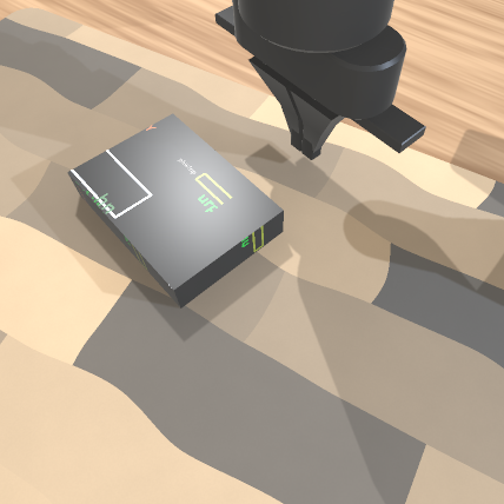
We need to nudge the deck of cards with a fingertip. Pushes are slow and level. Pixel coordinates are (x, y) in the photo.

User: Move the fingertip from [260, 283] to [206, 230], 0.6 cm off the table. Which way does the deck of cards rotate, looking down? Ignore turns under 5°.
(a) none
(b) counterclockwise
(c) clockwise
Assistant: a
